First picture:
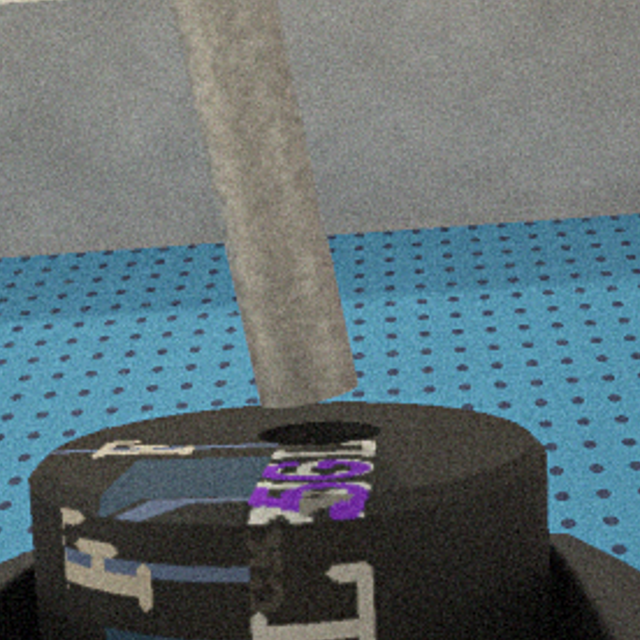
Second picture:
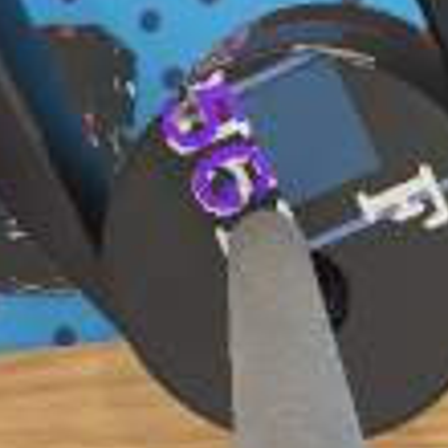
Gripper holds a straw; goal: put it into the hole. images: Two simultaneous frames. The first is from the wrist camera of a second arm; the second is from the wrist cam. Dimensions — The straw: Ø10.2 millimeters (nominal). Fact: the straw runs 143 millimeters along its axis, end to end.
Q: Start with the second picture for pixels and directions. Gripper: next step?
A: Swing the straw's back end 5° left and 8° away from the camera, pivoting on its leading end. Move the straw 6 mm right and 7 mm away from the camera. Then guide it straight in.
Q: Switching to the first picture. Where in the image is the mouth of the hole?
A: (319, 432)
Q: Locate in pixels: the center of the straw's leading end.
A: (309, 394)
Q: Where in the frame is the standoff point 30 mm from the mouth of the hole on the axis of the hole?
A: (307, 158)
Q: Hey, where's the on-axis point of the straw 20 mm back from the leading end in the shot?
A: (267, 201)
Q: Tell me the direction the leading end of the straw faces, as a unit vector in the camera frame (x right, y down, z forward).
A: [0.20, 0.97, 0.15]
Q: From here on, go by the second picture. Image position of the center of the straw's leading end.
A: (266, 249)
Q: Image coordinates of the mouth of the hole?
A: (299, 297)
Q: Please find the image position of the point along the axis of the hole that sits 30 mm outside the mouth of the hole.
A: (277, 369)
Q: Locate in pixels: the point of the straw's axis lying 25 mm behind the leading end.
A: (271, 281)
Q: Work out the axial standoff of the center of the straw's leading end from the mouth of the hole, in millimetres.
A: 6
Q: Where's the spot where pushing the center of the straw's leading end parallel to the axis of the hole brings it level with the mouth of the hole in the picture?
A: (271, 237)
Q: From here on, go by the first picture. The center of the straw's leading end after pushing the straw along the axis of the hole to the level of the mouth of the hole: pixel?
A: (312, 449)
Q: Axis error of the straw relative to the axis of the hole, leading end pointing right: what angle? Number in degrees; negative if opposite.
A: 10
